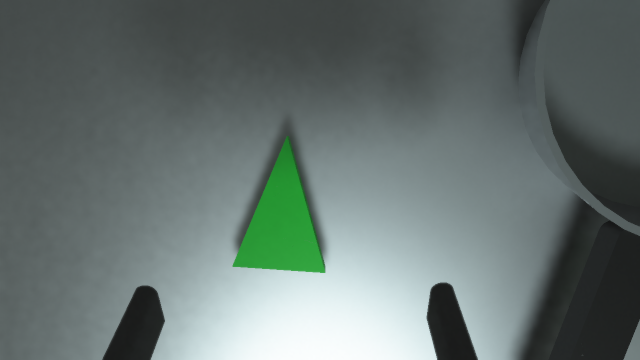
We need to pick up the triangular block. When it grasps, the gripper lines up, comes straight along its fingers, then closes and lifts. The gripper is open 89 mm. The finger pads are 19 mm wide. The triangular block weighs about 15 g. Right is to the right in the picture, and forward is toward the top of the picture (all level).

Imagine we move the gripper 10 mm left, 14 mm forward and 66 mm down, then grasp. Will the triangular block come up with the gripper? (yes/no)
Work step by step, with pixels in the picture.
Open fingertips: (188, 224) and (376, 222)
Their height above the table: 10 mm
Way in: clear.
The fingers overlap it by 6 mm from their tips.
Width at the pads: 34 mm
Once gripped, the pads press on it about 20° from head-on.
Weight: about 15 g
Center of mass: (282, 223)
The pads can hold that.
Answer: yes

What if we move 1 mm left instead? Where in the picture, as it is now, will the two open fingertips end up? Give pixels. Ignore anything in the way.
(158, 304) and (423, 301)

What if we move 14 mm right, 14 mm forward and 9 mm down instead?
(210, 256) and (463, 253)
